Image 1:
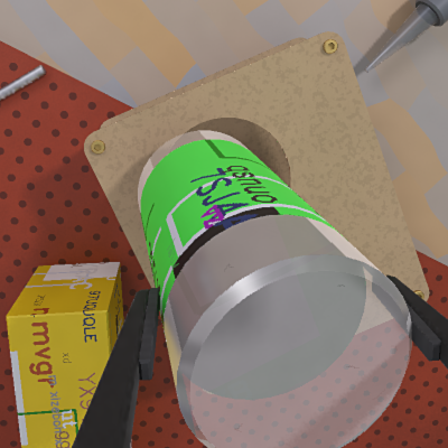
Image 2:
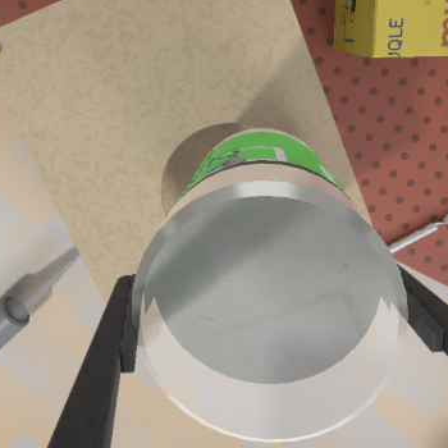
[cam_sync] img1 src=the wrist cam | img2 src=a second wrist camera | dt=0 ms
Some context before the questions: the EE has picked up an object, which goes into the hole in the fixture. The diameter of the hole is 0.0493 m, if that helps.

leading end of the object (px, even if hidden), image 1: (200, 190)
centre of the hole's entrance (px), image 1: (226, 182)
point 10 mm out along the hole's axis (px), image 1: (229, 189)
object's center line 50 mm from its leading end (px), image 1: (236, 253)
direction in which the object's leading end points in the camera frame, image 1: [-0.22, -0.30, 0.93]
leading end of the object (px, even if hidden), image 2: (261, 193)
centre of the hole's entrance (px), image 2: (229, 190)
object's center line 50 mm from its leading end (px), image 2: (262, 235)
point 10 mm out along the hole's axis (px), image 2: (232, 199)
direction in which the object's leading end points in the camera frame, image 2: [0.10, -0.13, 0.99]
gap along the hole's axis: 6 mm
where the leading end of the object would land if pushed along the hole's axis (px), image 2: (258, 187)
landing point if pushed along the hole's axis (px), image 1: (199, 186)

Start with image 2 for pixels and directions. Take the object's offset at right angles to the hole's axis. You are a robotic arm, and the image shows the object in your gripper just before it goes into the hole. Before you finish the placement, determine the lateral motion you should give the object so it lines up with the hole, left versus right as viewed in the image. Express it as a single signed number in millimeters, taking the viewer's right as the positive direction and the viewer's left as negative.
-10 mm

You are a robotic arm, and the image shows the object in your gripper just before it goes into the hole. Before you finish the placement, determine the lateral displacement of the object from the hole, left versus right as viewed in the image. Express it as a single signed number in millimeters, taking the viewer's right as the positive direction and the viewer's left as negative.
+10 mm

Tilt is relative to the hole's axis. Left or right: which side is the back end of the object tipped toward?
Left

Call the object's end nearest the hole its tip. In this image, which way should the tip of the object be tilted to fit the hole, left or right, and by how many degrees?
Left, 5 degrees

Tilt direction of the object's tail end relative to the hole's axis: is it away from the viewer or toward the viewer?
toward

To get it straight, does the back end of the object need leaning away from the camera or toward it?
Away from the camera

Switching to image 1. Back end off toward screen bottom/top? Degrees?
Toward screen bottom, 6°

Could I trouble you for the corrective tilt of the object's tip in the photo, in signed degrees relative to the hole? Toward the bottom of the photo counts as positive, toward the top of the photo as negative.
+6°
